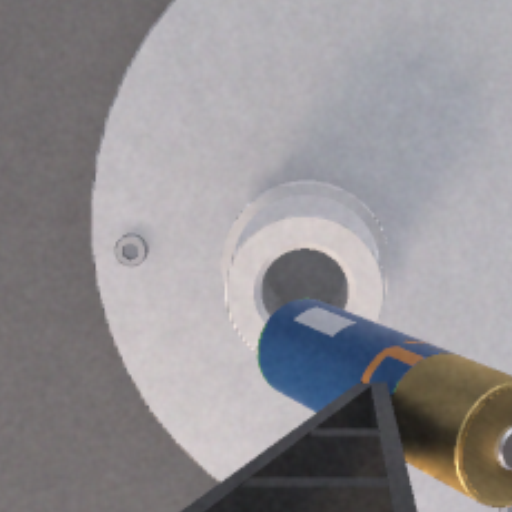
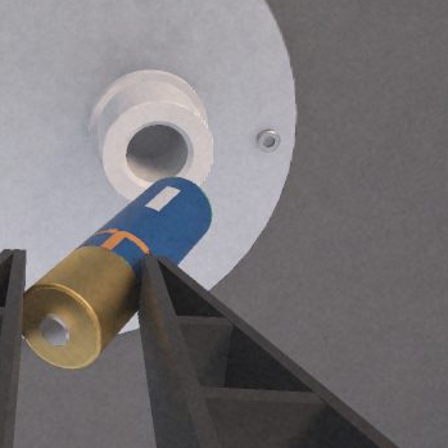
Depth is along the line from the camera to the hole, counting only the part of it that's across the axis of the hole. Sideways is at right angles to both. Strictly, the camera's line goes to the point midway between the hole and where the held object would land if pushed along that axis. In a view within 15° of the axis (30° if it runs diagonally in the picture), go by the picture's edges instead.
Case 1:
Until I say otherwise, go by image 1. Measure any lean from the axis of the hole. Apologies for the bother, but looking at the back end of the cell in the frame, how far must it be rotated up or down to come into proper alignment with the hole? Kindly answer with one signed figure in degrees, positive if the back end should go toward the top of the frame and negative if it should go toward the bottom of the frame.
-1.5°

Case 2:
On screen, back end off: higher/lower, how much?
Higher, 1.5°

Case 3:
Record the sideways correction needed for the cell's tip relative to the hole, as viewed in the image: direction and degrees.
Right, 28.2°

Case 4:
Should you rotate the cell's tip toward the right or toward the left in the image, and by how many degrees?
Toward the right, 28.2°
